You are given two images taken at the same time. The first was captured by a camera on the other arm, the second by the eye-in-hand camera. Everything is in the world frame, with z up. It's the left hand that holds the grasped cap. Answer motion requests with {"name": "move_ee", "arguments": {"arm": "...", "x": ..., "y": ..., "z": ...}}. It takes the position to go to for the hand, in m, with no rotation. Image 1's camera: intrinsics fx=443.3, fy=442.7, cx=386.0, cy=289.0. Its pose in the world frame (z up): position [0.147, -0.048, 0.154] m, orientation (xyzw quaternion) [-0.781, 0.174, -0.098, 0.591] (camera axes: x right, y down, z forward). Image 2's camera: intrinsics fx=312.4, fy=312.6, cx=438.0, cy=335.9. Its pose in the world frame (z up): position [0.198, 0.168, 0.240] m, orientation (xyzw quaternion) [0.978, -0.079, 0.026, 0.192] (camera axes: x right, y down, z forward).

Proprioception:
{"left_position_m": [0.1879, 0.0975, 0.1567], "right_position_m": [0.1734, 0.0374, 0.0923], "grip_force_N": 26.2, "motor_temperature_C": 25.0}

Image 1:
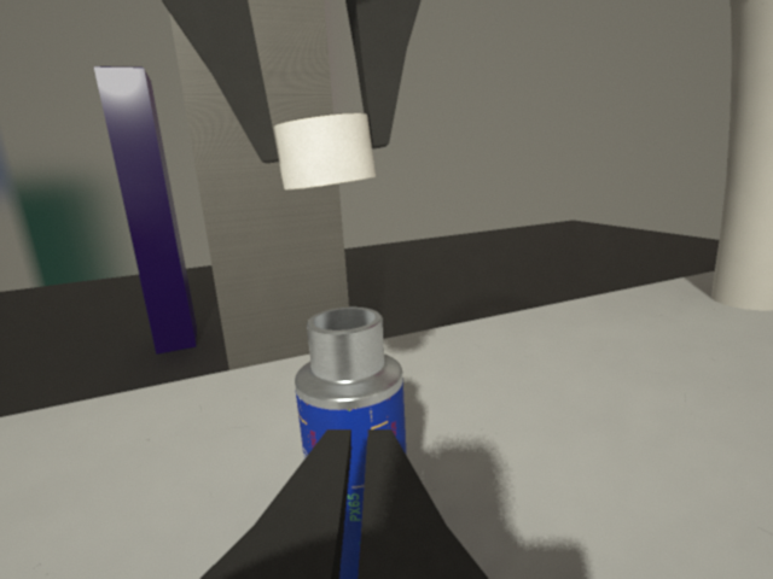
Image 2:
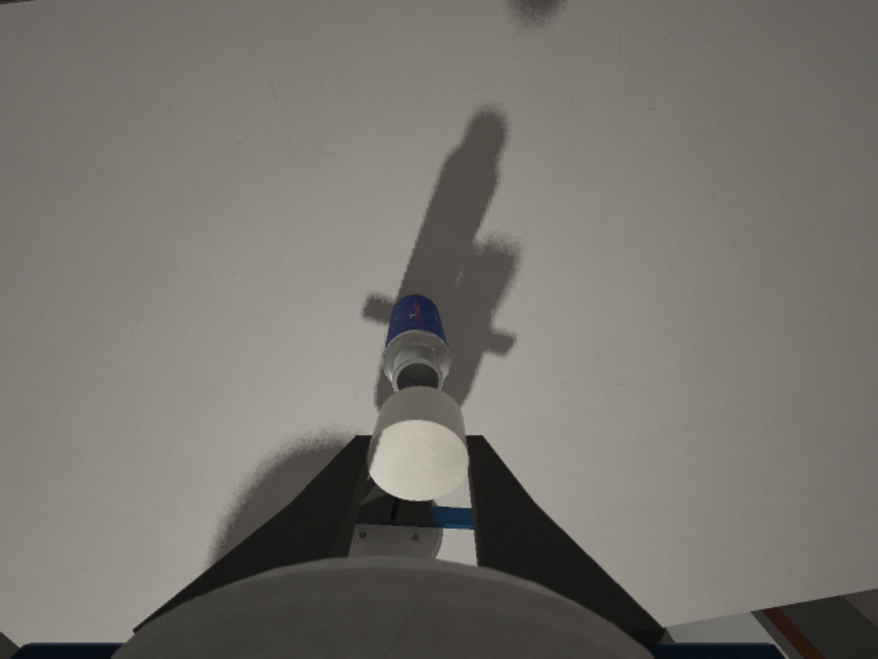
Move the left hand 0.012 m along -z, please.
{"name": "move_ee", "arguments": {"arm": "left", "x": 0.1879, "y": 0.0975, "z": 0.1447}}
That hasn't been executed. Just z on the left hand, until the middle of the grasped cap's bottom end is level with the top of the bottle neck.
{"name": "move_ee", "arguments": {"arm": "left", "x": 0.1879, "y": 0.0975, "z": 0.1119}}
